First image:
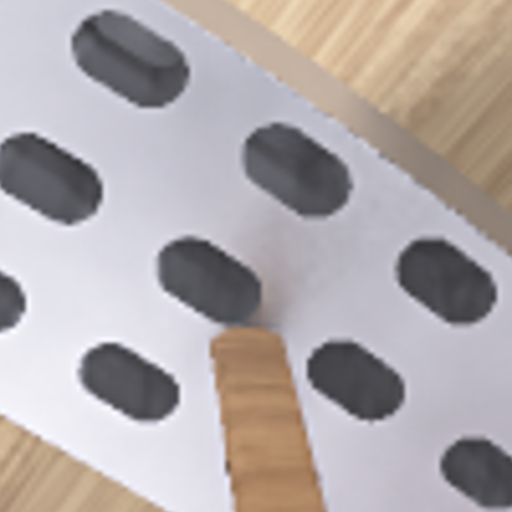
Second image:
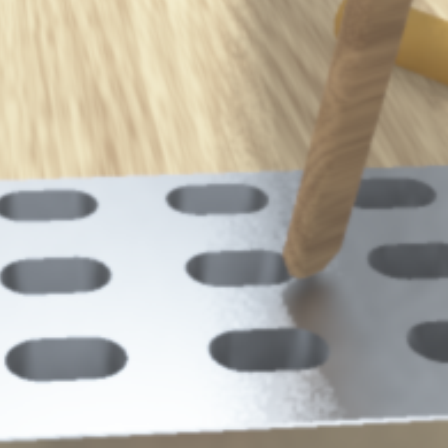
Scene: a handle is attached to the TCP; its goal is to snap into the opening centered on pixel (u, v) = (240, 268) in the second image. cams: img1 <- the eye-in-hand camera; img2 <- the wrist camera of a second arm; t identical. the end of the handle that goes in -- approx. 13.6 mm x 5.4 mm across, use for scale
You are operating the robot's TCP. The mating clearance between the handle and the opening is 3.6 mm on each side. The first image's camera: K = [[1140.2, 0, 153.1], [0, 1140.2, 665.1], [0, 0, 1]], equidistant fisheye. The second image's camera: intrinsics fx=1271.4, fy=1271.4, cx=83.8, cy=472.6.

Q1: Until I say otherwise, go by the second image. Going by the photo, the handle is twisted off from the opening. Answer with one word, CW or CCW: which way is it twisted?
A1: CCW

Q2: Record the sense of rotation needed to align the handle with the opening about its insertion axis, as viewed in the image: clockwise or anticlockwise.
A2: clockwise

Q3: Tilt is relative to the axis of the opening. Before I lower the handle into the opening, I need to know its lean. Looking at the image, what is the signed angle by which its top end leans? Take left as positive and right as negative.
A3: -6°

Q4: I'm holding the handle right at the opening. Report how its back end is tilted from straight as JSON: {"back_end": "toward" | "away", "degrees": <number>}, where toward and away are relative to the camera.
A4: {"back_end": "away", "degrees": 2}

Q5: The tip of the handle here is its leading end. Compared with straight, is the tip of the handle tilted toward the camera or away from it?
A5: The tip is tilted 2° toward the camera.

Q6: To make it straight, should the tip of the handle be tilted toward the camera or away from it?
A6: The tip should be tilted 2° away from the camera.

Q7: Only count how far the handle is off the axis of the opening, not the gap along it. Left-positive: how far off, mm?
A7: -12 mm

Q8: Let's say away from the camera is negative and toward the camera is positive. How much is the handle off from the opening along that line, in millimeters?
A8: +1 mm

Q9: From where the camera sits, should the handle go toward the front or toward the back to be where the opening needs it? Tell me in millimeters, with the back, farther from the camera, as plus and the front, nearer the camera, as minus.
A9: +1 mm
